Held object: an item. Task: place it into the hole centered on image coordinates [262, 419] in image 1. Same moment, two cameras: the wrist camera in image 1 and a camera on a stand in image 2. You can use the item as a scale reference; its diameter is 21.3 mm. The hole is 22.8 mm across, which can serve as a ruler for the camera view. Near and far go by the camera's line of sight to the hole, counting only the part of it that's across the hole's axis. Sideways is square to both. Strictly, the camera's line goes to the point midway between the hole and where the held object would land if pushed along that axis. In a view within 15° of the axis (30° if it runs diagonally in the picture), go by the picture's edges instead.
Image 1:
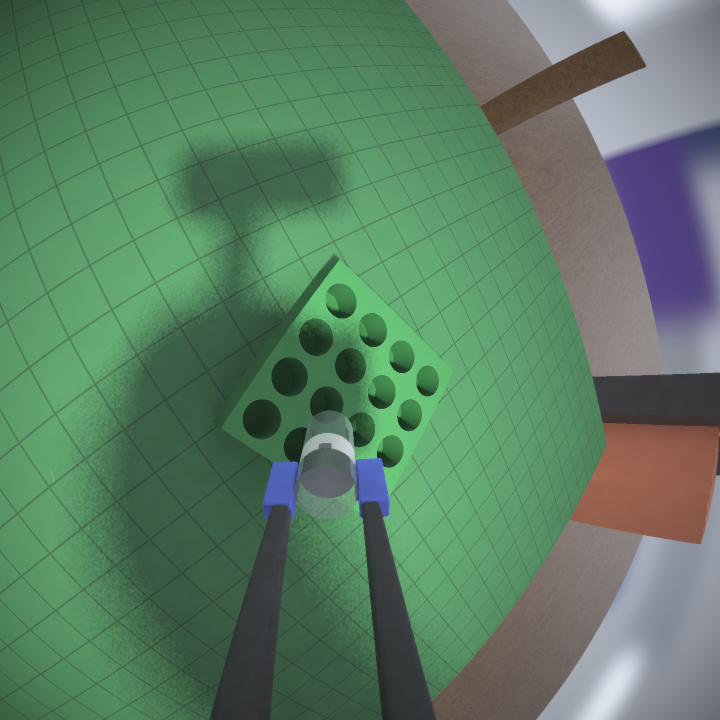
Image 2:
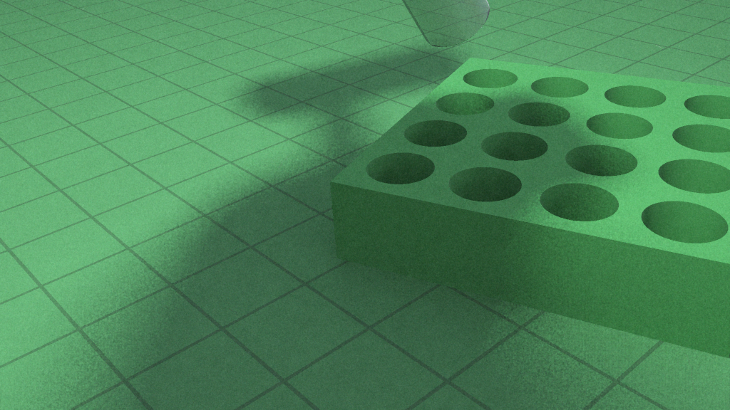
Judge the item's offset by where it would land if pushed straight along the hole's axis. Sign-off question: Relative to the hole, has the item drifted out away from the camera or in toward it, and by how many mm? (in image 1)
Out away from the camera, 18 mm

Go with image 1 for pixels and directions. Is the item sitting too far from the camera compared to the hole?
Yes

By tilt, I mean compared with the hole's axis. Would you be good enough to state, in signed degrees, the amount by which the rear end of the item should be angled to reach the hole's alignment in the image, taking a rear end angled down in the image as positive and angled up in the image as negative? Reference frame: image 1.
-23.0°

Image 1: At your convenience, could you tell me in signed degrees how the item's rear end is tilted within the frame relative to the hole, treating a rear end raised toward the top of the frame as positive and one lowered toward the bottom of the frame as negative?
-23.0°

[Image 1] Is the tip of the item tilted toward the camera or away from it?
away

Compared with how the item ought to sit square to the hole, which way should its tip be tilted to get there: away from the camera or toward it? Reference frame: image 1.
Toward it
